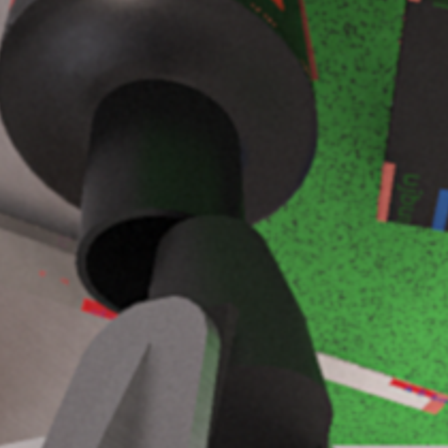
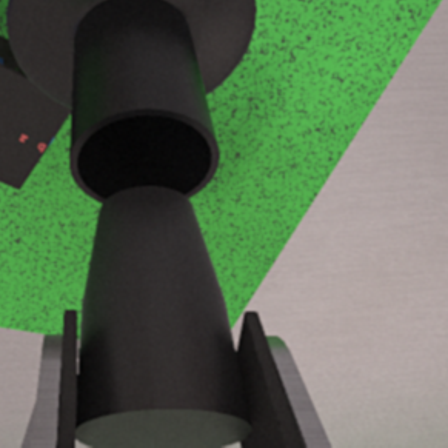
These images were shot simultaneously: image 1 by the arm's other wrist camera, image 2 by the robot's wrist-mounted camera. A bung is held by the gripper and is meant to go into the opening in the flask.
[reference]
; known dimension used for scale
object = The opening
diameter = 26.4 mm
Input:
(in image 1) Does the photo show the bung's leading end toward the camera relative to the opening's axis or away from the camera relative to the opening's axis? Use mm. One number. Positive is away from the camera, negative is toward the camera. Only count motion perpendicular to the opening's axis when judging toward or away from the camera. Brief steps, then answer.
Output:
Image 1: tip at [215, 259], opening at [165, 272]
Image 2: tip at [146, 213], opening at [144, 164]
Let g be the gap along the axis, d the offset away from image 1's camera, and s the offset to the right in image 1
s ≈ 8.5 mm
In image 1 it looks -3.0 mm out along the axis: 0.69 g + 0.73 d - 0.03 s = -3.0
In image 2 it looks 9.9 mm out along the axis: 0.75 g - 0.45 d + 0.49 s = 9.9
Solving: g = 3.4 mm, d = -7.0 mm
=> -7.0

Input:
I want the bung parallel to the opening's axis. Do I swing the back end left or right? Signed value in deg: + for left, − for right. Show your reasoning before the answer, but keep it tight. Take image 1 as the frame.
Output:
Tip at [215, 259]
30 mm back along its center line: [235, 383]
If it were straight, that would be at [219, 390]
The difference has a component of 15.9 px right
At about 6.72 px/mm, that's 15.9 / 6.72 = 2.4 mm
Its back end leans asin(2.4 / 30) = 5° that way, so its tip points left
=> 5

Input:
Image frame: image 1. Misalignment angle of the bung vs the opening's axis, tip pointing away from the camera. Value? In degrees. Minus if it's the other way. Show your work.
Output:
Tip at [215, 259]
30 mm back along its center line: [235, 383]
If it were straight, that would be at [219, 390]
The difference has a component of 5.8 px toward the camera
At about 4.0 px/mm, that's 5.8 / 4.0 = 1.4 mm
Its back end leans asin(1.4 / 30) = 3° that way, so its tip points away from the camera
=> 3
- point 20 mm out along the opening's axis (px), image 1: [163, 354]
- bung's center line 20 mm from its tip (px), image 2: [153, 311]
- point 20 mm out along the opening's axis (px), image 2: [153, 254]
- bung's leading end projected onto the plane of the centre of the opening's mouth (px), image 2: [144, 199]
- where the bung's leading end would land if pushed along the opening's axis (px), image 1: [215, 246]

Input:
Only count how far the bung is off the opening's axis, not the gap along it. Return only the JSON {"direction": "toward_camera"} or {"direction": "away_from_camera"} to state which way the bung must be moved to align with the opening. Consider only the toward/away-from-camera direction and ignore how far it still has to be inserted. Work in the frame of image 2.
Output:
{"direction": "toward_camera"}

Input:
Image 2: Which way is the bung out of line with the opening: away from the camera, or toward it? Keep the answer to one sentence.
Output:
It is out of line away from the camera.
